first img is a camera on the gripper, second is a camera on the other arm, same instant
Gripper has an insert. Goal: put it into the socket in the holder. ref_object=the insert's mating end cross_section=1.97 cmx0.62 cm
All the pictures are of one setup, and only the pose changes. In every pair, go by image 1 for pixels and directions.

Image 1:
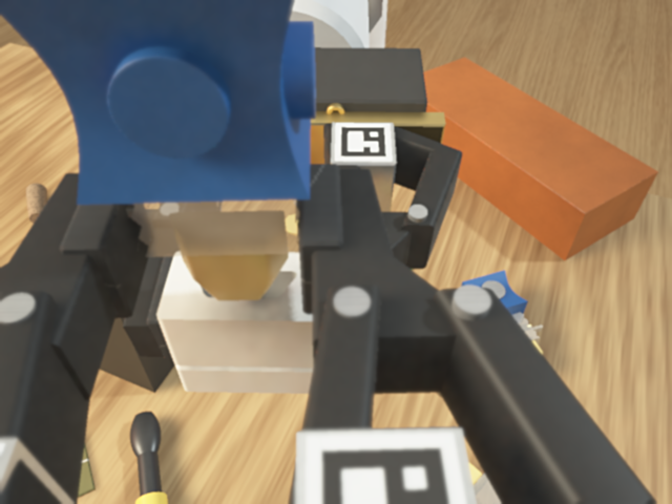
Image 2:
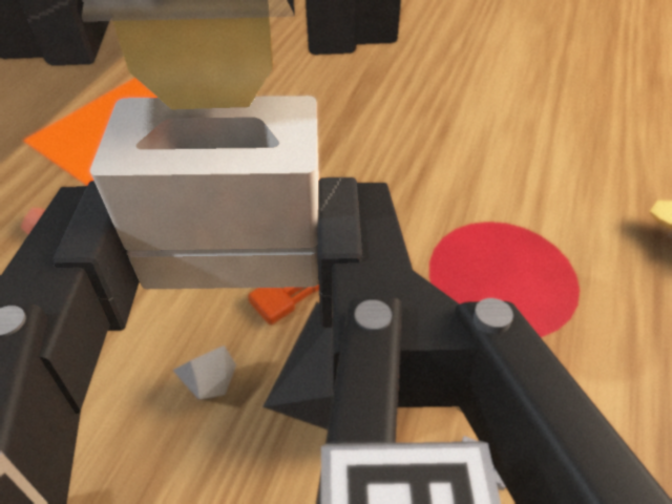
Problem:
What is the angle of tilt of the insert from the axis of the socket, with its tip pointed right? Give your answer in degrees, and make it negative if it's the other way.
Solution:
+1

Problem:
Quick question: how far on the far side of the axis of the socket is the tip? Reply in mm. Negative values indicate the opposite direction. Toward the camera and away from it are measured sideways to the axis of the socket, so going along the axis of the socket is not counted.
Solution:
-4.2
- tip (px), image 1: (239, 293)
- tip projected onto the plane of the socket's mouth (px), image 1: (241, 301)

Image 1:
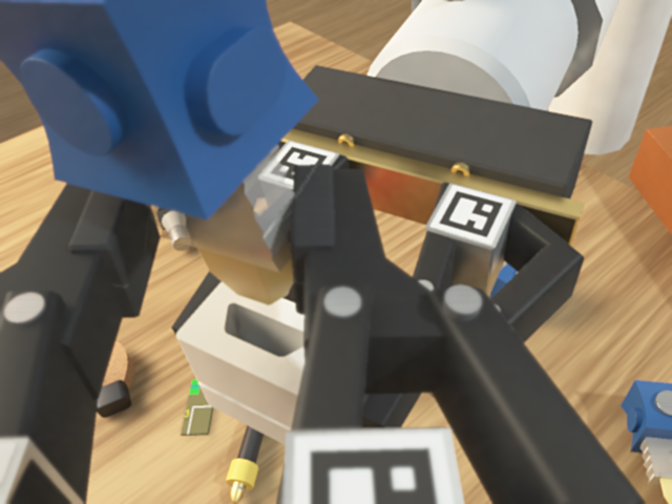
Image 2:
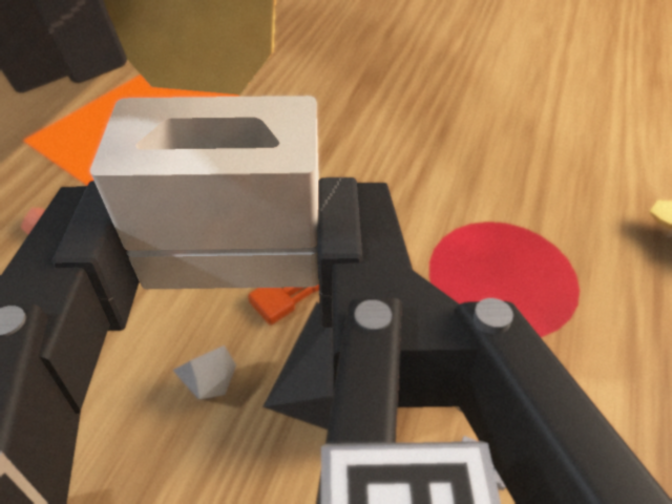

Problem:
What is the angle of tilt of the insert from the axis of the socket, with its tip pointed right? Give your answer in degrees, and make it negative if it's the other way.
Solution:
+6

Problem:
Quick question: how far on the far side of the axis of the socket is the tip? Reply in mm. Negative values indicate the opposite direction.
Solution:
+1.5
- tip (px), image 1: (257, 293)
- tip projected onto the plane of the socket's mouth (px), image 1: (266, 324)

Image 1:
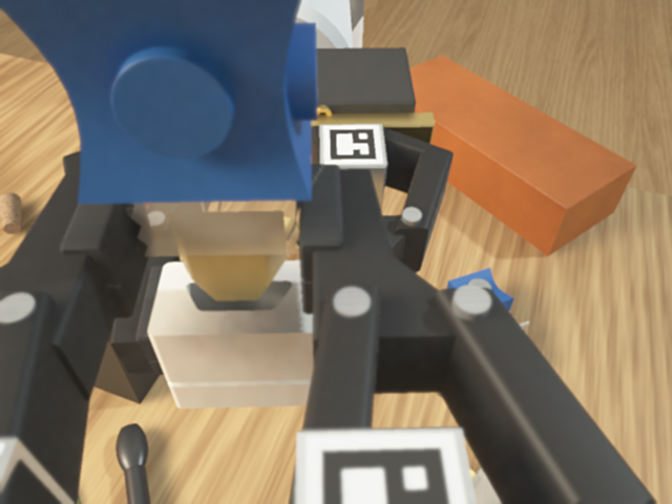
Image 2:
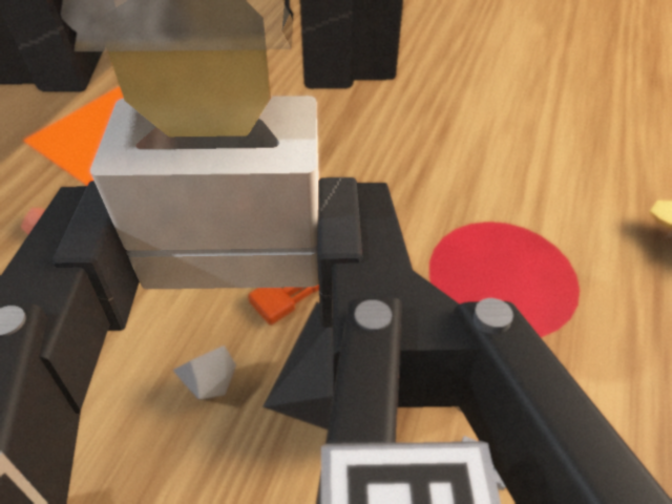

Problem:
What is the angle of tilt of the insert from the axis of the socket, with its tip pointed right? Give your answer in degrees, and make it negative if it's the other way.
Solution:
0

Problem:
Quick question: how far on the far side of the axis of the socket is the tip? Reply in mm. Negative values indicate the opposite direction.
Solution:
0.0
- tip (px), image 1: (237, 293)
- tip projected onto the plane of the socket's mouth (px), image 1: (237, 295)

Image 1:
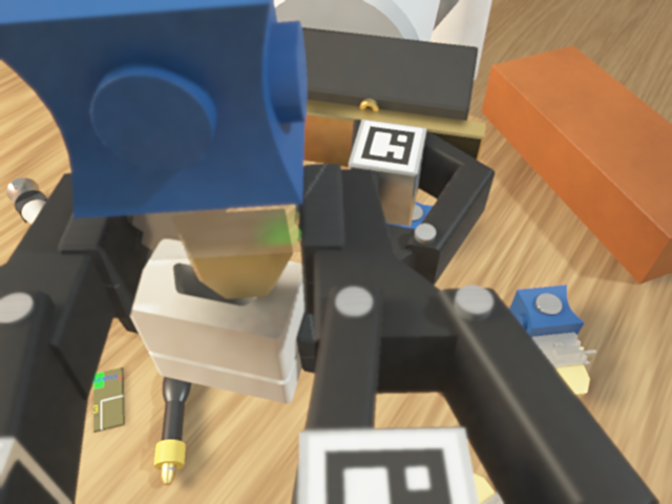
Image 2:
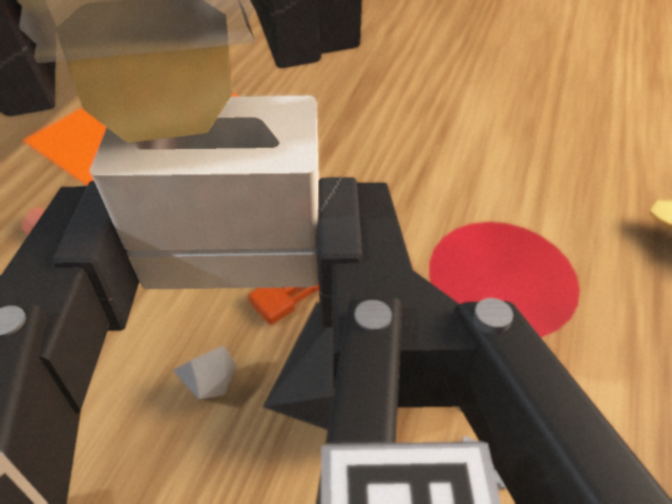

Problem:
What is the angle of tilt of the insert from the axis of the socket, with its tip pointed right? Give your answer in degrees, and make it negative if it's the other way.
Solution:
+3

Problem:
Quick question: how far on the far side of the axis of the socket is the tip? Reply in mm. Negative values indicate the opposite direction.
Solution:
-3.4
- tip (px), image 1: (246, 290)
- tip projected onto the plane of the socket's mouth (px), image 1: (247, 291)

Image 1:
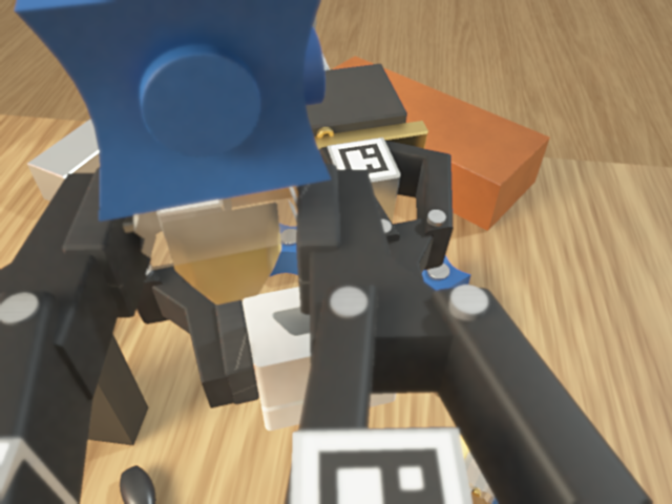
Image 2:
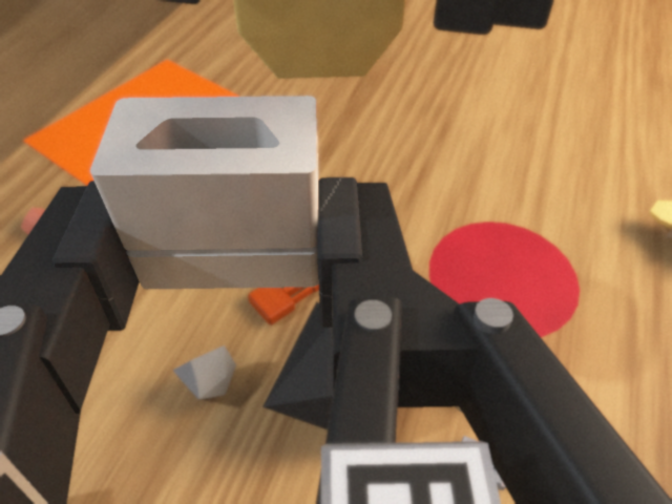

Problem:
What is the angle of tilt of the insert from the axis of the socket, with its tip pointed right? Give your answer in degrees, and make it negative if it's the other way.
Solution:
0

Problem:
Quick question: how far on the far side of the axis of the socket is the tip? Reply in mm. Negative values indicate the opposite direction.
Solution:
-0.6
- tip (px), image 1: (236, 293)
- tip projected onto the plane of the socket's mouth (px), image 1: (242, 327)

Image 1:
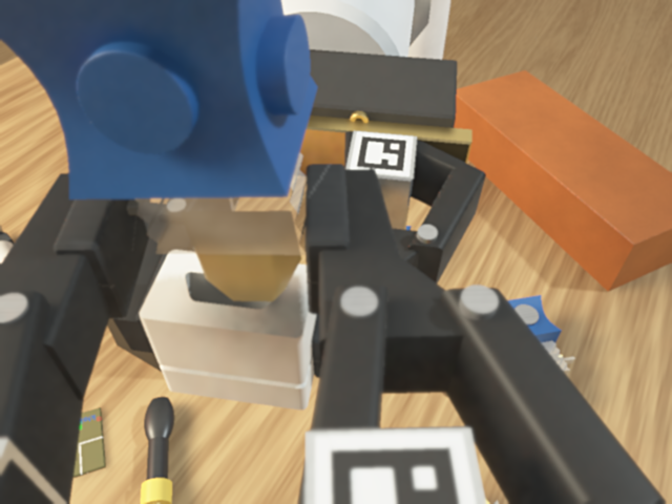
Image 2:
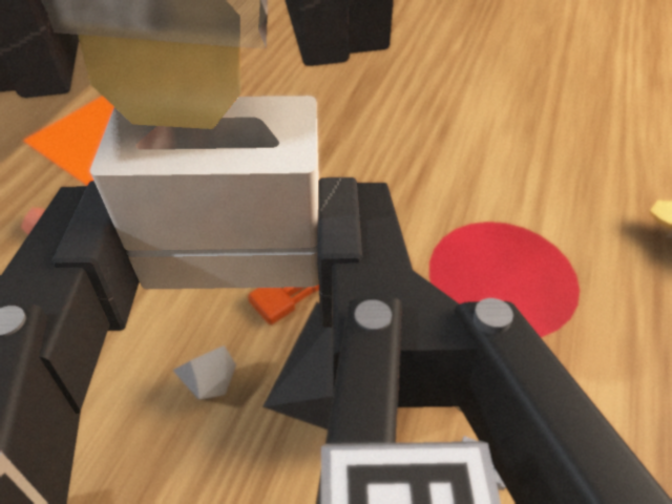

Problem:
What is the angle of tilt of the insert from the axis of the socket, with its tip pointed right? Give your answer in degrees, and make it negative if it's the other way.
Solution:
+6

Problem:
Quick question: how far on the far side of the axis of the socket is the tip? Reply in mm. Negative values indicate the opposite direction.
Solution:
-3.2
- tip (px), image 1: (254, 293)
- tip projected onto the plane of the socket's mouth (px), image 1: (255, 299)
